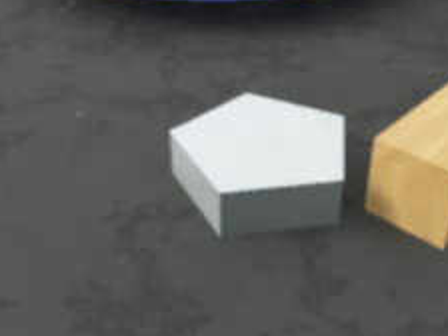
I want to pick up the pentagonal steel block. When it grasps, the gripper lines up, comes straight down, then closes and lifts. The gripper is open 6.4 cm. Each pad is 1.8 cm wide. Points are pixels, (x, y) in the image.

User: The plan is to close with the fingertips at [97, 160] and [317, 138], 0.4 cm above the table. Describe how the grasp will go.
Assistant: A finger hits the pentagonal steel block on the way in.
